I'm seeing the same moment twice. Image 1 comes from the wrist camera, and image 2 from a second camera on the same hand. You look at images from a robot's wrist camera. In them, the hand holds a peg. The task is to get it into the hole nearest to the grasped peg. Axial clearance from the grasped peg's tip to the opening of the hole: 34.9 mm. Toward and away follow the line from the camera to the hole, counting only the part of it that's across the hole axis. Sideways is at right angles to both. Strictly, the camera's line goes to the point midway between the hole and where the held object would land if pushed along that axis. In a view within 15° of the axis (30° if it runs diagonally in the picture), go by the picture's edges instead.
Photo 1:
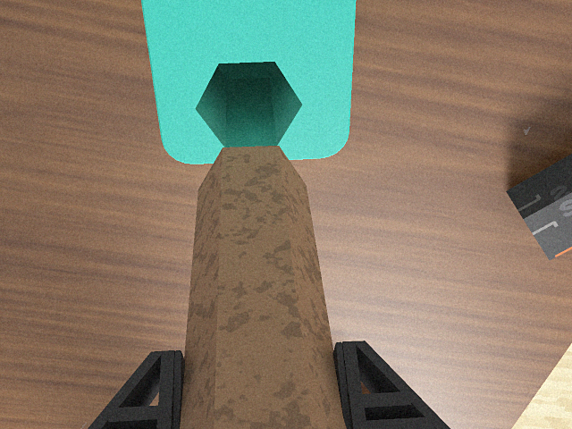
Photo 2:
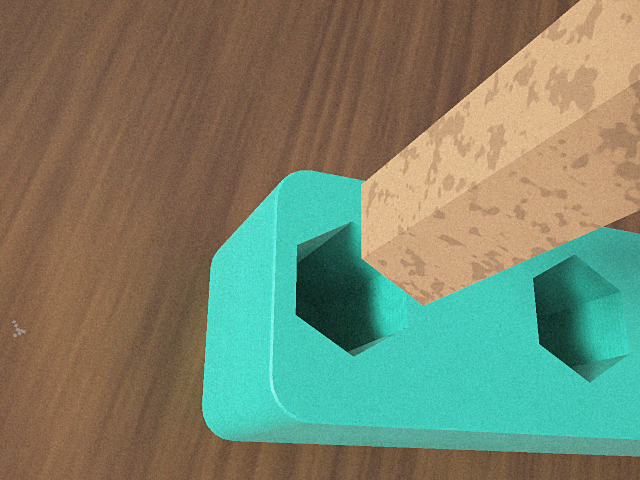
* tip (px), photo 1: x=252, y=187
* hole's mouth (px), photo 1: x=249, y=106
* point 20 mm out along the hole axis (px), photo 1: x=250, y=141
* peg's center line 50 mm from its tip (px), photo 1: x=258, y=342
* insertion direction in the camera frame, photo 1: [-0.07, -0.59, 0.81]
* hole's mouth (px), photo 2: x=353, y=286
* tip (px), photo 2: x=420, y=231
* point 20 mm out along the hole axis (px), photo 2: x=399, y=260
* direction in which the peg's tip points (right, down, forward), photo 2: [-0.40, 0.31, 0.86]
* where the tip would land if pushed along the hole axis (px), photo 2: x=335, y=284
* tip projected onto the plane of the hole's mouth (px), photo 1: x=249, y=120

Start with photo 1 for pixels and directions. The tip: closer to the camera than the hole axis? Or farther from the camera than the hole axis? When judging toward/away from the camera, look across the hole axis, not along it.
farther

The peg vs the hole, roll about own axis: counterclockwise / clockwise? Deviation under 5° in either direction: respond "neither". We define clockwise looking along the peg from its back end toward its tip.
neither

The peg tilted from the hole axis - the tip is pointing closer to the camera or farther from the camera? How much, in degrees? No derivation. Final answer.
0°

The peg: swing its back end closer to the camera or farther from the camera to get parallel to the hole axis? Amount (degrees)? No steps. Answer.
0°

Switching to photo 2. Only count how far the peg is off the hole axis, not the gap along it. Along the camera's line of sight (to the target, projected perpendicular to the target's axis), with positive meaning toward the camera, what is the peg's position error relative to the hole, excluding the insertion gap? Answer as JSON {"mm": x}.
{"mm": 3.4}

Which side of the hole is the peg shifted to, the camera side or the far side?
The camera side, 3.4 mm.
